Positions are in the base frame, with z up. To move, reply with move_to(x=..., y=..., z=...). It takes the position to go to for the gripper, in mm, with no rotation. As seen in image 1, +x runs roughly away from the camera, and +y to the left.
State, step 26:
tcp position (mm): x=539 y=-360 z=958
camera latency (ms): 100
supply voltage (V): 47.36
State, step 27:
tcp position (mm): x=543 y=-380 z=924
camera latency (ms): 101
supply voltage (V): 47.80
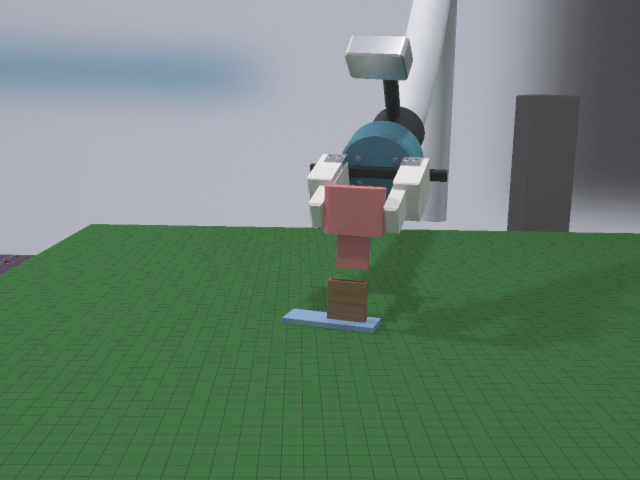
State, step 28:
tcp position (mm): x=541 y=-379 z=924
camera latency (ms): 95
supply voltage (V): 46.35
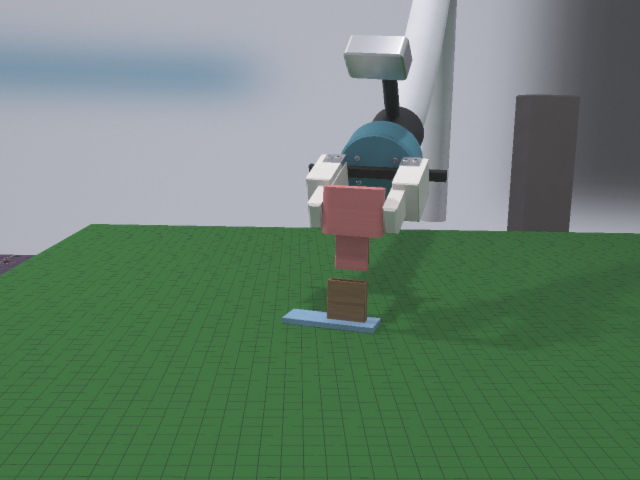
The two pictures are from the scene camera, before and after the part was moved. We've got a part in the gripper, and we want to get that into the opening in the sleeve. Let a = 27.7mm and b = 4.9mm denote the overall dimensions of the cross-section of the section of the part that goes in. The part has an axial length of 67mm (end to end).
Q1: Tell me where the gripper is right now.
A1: x=541 y=-379 z=924
